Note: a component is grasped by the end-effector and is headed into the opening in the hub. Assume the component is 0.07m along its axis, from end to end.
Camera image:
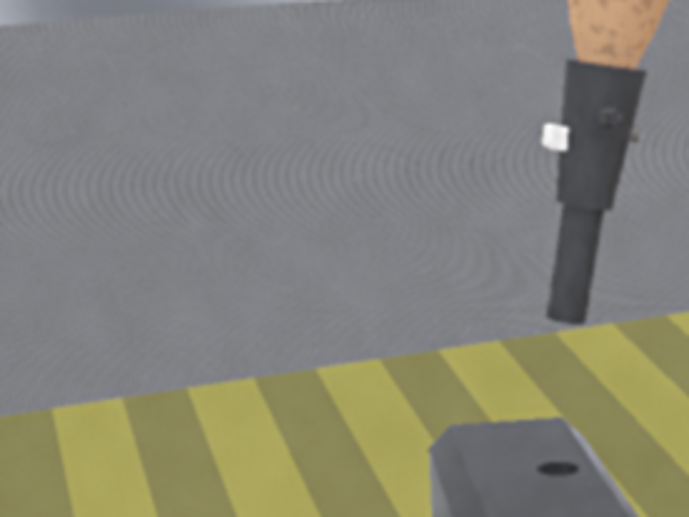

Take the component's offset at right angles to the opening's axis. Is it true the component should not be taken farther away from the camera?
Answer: No
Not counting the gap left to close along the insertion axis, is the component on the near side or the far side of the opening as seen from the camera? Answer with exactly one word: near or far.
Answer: near
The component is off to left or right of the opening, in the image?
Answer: Right
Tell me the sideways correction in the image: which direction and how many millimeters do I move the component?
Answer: Left, 0.7 mm
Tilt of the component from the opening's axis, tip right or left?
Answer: Left
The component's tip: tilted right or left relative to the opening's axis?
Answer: Left
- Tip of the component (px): (565, 320)
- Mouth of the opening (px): (558, 468)
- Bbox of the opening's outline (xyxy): [536, 461, 579, 475]
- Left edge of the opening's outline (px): (536, 468)
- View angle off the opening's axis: 71°
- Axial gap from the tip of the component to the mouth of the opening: 14.5 mm
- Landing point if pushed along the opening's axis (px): (564, 473)
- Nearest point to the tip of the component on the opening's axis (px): (558, 316)
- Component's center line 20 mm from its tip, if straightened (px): (566, 76)
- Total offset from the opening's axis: 1.5 mm
